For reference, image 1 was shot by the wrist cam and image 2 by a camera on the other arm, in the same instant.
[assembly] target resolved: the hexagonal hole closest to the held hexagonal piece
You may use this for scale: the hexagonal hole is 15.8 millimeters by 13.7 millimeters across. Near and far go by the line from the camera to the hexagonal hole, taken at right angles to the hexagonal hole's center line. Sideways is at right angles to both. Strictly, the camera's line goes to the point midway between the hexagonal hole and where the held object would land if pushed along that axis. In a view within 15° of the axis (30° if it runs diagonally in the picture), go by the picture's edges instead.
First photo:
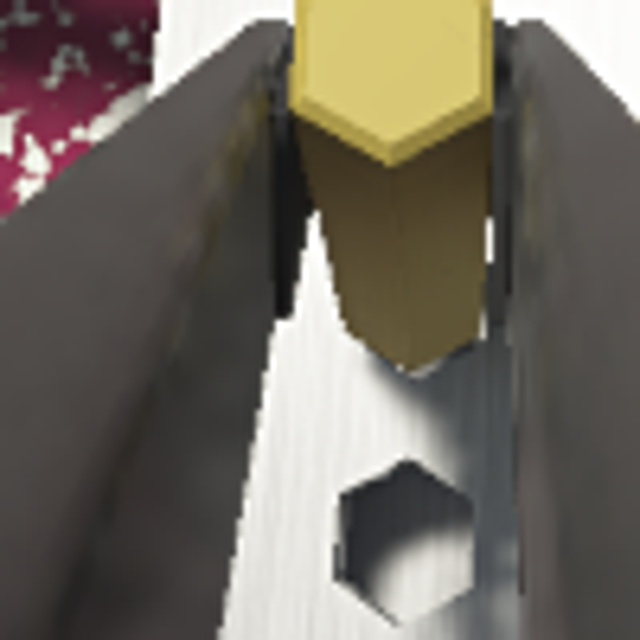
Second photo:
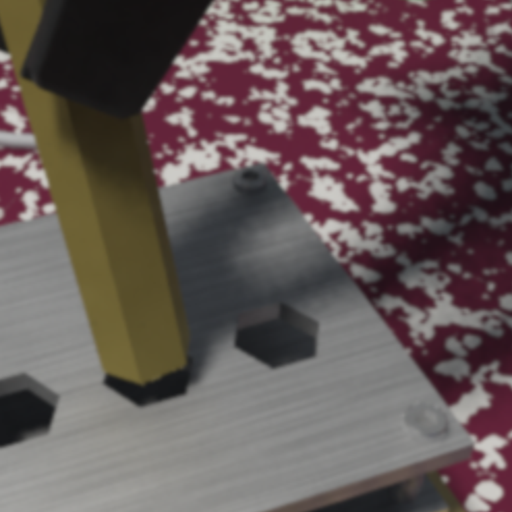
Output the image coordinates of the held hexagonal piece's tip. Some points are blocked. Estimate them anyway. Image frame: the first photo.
[413, 296]

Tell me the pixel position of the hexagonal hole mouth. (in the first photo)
[420, 300]

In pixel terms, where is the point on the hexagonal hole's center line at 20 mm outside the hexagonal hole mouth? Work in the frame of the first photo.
[365, 271]

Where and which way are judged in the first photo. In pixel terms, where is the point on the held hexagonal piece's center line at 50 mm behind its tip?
[400, 137]

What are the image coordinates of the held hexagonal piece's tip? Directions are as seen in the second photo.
[148, 357]

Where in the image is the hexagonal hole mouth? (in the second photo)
[148, 370]

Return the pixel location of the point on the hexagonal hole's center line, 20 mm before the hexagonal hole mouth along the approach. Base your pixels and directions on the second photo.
[147, 280]

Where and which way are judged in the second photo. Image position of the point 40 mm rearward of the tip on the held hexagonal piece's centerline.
[90, 129]

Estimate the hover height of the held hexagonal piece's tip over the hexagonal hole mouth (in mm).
3.1 mm

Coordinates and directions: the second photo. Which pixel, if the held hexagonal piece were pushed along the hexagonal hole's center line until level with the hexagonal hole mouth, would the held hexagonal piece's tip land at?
[148, 370]

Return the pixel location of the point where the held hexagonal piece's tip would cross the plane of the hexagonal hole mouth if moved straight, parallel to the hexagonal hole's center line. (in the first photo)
[421, 300]

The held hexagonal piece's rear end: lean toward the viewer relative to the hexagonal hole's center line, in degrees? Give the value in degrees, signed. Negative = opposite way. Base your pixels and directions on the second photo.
-10

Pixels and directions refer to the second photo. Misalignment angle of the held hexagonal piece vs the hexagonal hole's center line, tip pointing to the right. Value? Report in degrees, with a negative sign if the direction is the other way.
11

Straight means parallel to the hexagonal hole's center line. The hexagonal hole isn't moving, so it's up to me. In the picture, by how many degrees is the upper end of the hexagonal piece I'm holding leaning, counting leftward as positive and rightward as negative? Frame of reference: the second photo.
11°

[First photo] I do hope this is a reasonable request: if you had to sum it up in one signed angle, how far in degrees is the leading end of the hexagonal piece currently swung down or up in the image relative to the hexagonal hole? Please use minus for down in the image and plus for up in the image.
-11°

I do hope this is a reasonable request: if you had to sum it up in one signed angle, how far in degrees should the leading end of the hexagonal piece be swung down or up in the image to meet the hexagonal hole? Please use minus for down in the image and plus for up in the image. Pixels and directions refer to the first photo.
+11°
